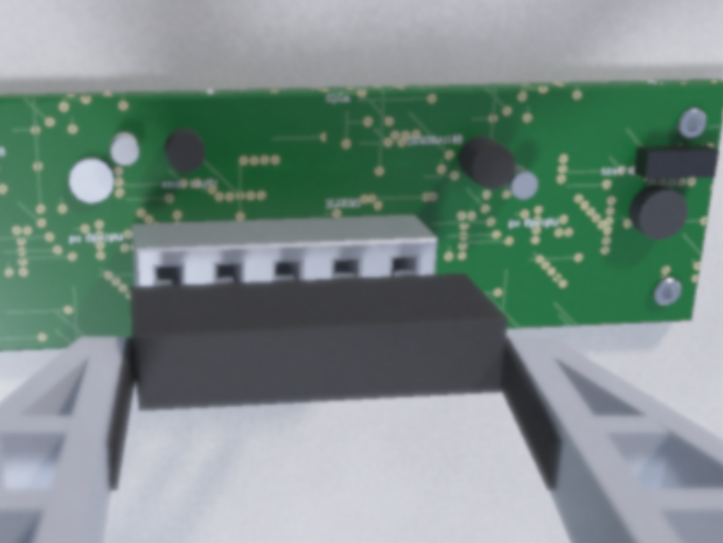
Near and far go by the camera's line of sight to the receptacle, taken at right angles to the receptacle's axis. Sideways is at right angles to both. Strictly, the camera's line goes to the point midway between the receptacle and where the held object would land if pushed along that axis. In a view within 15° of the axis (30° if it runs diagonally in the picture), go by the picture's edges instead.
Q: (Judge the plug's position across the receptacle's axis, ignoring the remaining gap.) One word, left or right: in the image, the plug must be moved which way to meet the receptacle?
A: right

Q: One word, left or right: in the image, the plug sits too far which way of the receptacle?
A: left

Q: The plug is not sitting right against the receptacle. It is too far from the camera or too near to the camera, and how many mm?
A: Too near to the camera, by 1 mm.

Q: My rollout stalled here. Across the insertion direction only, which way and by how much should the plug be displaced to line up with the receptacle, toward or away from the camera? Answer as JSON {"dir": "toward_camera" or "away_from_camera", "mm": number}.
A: {"dir": "away_from_camera", "mm": 1}
